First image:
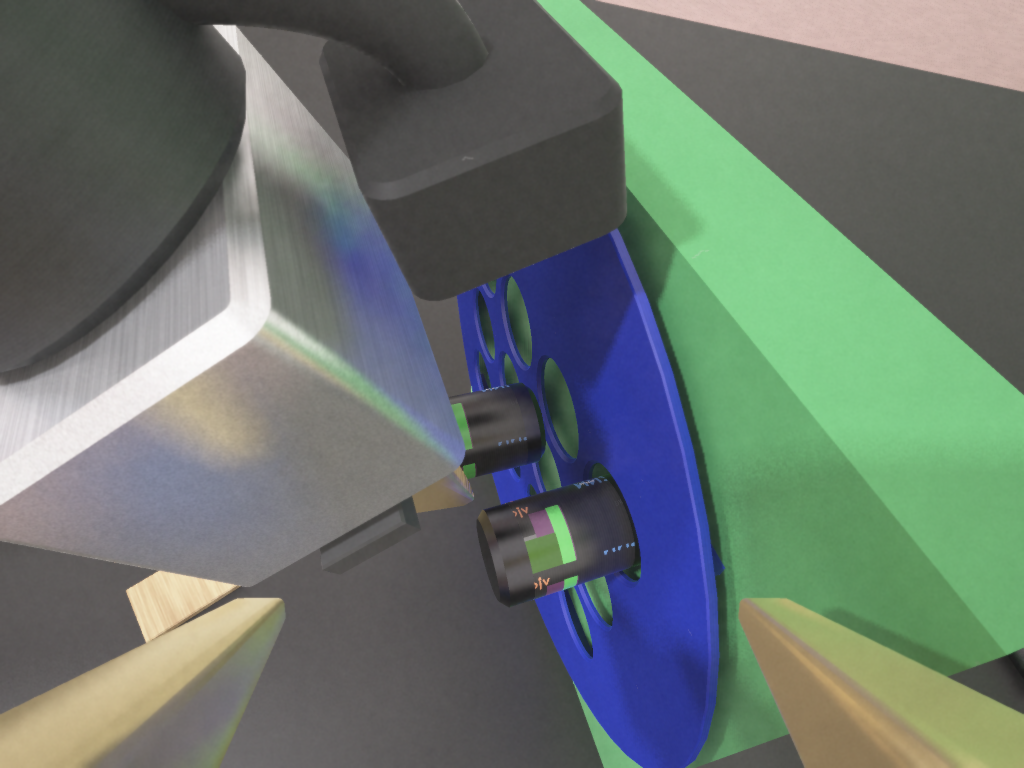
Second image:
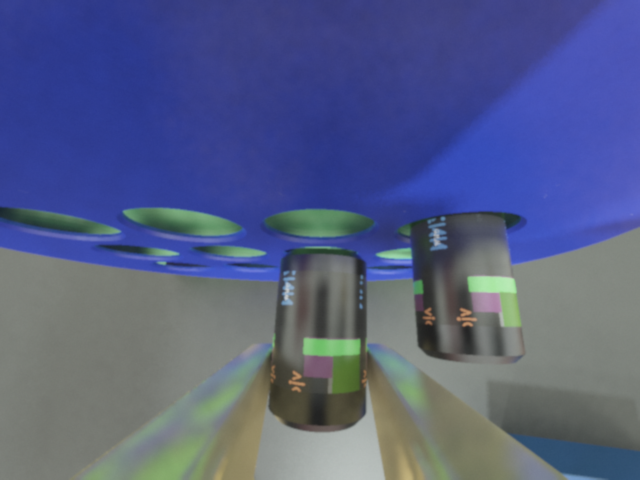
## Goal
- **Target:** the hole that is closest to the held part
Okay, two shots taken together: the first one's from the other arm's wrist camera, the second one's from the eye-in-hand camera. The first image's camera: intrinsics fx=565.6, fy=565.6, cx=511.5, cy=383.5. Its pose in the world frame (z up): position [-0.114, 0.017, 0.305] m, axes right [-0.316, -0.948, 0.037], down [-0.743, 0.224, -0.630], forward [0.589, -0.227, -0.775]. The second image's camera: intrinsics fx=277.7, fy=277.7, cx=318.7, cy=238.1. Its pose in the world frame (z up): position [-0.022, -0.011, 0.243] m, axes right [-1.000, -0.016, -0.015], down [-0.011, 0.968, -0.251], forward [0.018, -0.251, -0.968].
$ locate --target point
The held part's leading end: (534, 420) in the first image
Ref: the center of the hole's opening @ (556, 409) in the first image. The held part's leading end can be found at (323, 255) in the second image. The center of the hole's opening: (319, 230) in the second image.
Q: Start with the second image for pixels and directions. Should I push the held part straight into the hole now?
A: Yes. It's lined up and straight, so slide it straight in.
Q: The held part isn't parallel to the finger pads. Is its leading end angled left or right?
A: right
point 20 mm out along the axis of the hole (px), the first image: (494, 424)
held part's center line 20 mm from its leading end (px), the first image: (471, 434)
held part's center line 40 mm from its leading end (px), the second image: (317, 408)
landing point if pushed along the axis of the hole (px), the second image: (324, 231)
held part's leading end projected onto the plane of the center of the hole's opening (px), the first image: (557, 414)
